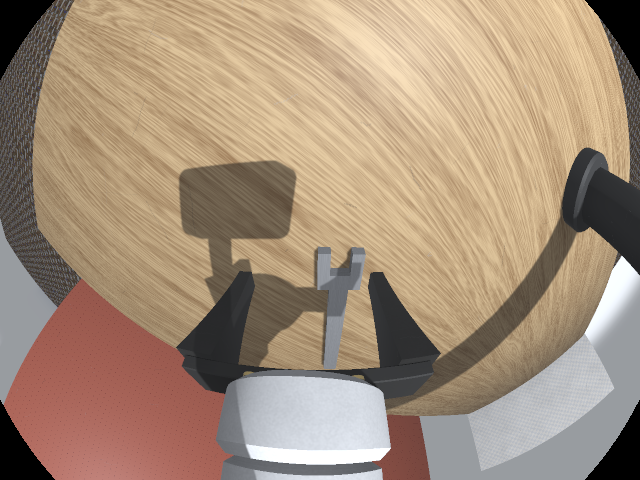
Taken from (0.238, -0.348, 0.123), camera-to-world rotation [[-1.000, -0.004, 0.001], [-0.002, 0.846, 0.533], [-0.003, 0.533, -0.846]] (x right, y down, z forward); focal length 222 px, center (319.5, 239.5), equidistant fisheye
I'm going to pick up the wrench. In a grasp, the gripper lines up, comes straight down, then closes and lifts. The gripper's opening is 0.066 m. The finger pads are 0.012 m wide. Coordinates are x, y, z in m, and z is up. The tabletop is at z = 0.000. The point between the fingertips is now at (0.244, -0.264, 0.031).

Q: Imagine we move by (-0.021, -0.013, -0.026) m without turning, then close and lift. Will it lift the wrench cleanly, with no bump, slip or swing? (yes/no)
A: no
